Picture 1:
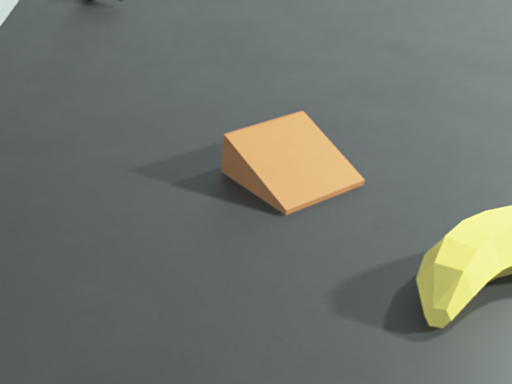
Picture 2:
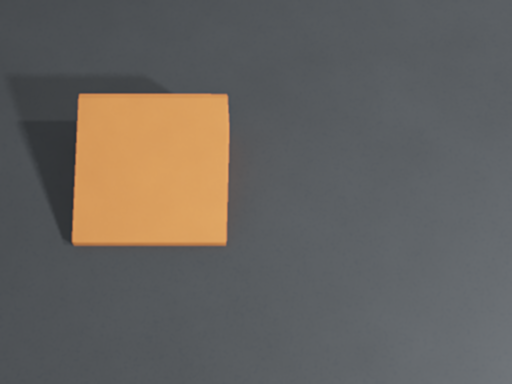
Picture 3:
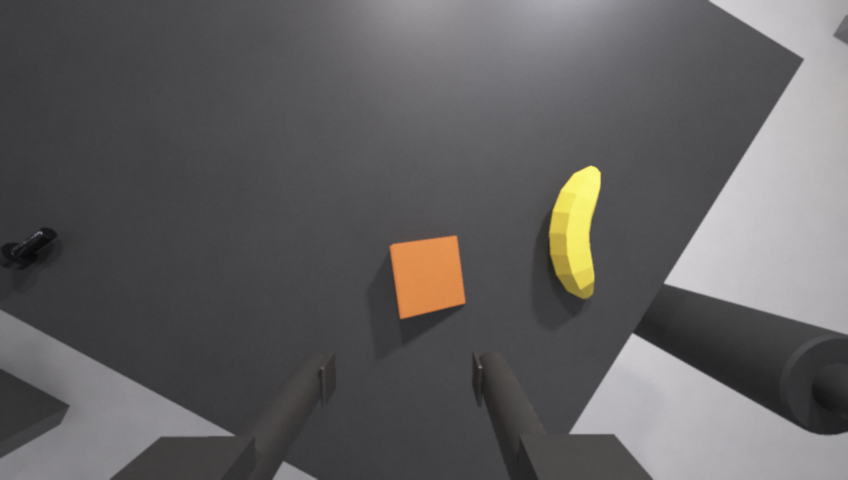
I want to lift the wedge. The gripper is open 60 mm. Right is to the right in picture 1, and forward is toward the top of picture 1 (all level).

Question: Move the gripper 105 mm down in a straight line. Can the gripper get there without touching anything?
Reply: Yes.
